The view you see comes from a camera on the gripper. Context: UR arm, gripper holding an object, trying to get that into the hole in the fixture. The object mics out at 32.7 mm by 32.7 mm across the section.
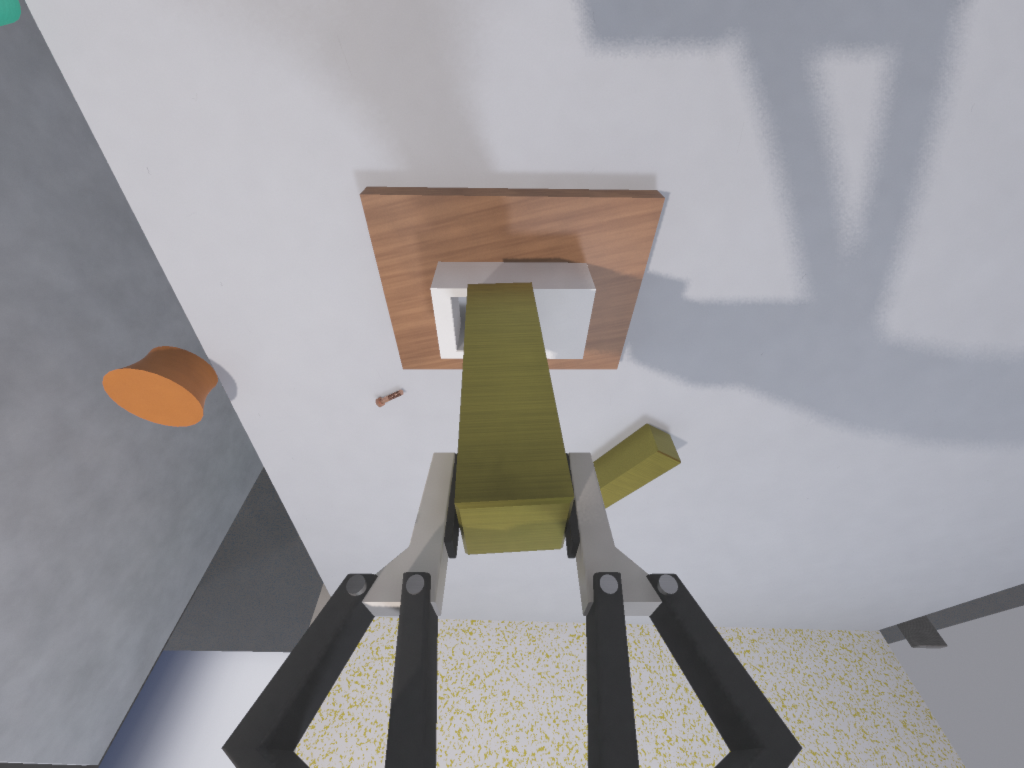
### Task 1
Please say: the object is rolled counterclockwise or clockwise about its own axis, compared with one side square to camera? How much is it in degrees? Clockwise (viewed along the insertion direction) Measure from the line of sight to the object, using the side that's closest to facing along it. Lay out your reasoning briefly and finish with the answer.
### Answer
Across its leading end, its midline runs from (472, 310) to (528, 308)
Square to the camera, that would run from (472, 311) to (528, 307)
So it's rolled about 2° clockwise
So: 2° clockwise

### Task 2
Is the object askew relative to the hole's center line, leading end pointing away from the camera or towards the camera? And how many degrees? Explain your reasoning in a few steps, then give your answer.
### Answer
Leading end at (500, 309)
50 mm back along its center line: (504, 370)
If it were straight, that would be at (499, 370)
The difference has a component of 0.1 px towards the camera
At about 1.7 px/mm, that's 0.1 / 1.7 = 0.1 mm
Its rear end leans asin(0.1 / 50) = 0° that way
So: 0°

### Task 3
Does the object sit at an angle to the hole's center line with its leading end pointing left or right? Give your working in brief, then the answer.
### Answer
Leading end at (500, 309)
50 mm back along its center line: (504, 370)
If it were straight, that would be at (499, 370)
The difference has a component of 4.7 px right
At about 2.26 px/mm, that's 4.7 / 2.26 = 2.1 mm
Its rear end leans asin(2.1 / 50) = 2° that way, so its leading end points left
So: left

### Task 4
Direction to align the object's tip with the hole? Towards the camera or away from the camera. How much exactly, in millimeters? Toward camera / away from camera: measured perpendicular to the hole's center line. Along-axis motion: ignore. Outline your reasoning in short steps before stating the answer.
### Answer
Leading end at (500, 309), hole at (486, 326)
Gap along the axis ≈ 7.2 mm
Pushed straight in, it lands at (500, 302)
Its miss has a component of 24.1 px towards the camera
Scale that way ≈ 1.5 px/mm
Offset = 24.1 / 1.5 = 16.1 mm
So: 16.1 mm away

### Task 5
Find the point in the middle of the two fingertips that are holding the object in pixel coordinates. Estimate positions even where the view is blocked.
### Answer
(512, 462)

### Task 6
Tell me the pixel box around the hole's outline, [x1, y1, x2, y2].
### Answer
[450, 297, 518, 351]

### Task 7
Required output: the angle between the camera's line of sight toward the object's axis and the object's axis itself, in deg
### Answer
32

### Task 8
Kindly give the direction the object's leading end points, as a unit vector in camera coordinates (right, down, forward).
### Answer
[-0.06, -0.69, 0.72]

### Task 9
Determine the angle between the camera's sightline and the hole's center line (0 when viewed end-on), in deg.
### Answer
35

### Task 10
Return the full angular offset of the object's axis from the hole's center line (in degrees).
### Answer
2
